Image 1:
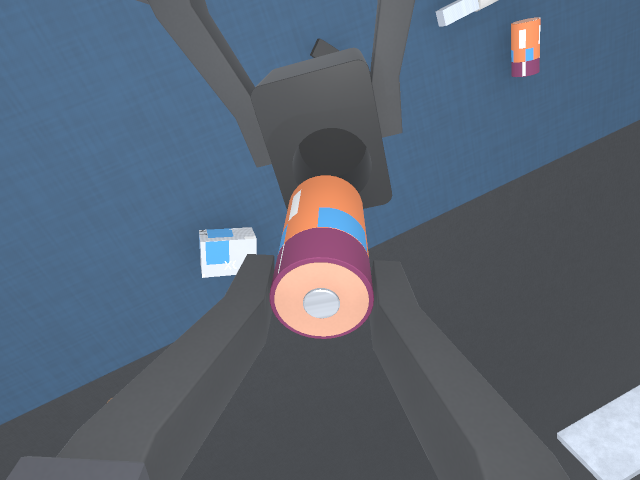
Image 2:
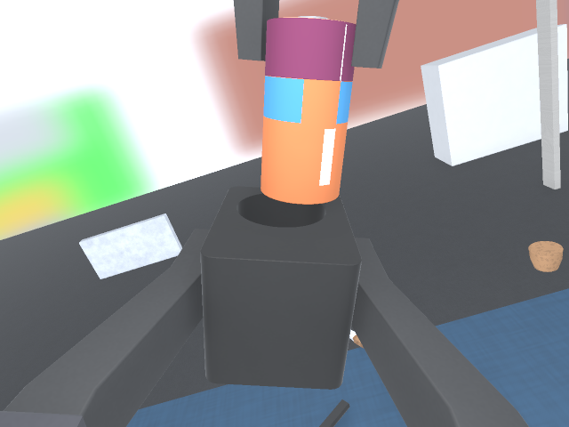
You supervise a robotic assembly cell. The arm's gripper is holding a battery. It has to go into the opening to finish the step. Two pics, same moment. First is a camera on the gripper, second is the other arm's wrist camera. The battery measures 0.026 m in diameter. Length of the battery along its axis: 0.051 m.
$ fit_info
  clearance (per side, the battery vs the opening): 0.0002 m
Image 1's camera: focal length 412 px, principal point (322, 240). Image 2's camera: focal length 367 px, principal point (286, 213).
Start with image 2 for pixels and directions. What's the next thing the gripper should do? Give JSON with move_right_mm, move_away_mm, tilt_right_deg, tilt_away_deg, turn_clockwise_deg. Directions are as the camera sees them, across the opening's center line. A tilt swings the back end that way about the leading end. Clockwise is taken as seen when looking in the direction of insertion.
{"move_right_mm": -5.3, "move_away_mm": -14.5, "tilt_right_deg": 0, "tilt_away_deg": -2, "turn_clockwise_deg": 0}
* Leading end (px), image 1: (325, 209)
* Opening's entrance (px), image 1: (331, 167)
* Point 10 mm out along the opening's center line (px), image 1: (331, 178)
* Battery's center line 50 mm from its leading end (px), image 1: (321, 301)
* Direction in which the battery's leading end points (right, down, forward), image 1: [0.03, -0.52, 0.85]
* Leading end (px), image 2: (299, 191)
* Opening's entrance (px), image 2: (281, 208)
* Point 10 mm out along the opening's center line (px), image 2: (283, 176)
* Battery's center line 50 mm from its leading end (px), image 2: (312, 23)
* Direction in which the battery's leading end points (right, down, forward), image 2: [-0.06, 0.93, 0.37]
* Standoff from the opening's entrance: 0.5 mm
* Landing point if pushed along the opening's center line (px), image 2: (299, 192)
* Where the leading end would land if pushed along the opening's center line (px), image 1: (325, 208)
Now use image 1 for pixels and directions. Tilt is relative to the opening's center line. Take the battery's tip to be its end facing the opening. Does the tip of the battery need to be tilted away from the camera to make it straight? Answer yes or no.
yes
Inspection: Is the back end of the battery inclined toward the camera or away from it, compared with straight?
The back end is inclined 2° away from the camera.
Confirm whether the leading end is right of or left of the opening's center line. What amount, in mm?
Left, 1.5 mm
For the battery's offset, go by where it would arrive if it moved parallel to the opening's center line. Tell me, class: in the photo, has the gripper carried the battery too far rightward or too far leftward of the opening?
It has carried it too far leftward.
